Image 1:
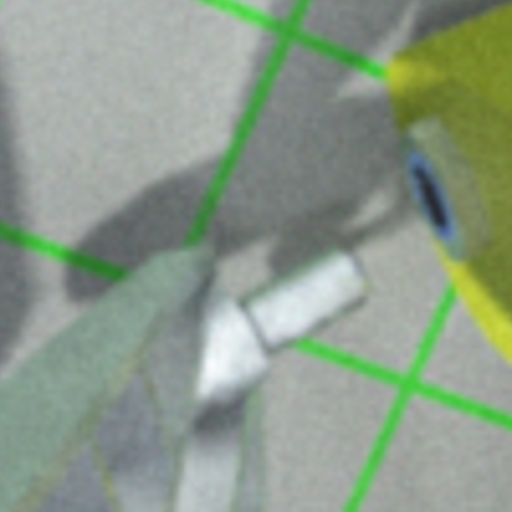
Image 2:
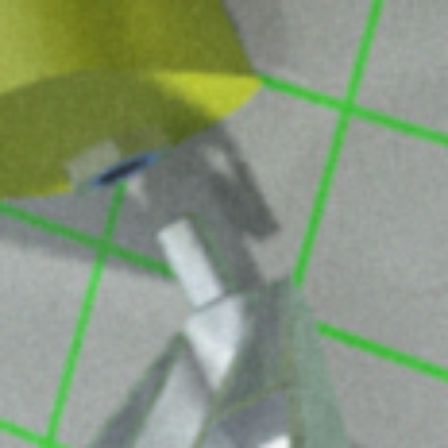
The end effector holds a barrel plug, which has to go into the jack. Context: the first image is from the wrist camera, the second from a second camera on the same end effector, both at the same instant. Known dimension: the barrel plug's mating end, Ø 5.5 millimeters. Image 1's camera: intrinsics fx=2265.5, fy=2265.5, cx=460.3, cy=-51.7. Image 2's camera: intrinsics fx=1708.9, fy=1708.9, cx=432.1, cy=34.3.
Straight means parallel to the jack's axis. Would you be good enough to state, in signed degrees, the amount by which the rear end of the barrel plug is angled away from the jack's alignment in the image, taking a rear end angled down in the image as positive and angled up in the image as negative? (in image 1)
+5°
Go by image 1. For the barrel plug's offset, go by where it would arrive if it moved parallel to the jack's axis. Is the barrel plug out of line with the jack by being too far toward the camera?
No
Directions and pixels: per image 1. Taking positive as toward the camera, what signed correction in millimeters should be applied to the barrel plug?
+1.4 mm
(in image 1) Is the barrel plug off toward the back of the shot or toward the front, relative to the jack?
Toward the back
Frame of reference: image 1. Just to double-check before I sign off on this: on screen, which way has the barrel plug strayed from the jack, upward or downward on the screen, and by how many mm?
Downward, 3.1 mm
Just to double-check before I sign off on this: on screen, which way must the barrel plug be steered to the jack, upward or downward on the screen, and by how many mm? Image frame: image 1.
Upward, 3.1 mm
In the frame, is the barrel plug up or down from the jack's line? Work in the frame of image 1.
It's down from the line in the frame.
